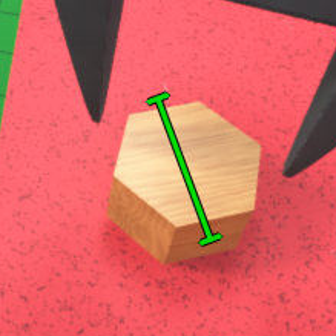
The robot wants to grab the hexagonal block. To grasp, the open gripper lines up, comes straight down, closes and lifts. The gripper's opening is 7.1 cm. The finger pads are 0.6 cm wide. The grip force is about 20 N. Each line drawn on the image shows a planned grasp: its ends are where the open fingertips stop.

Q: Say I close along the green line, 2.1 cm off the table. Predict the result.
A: It's held firmly, and lifts cleanly.
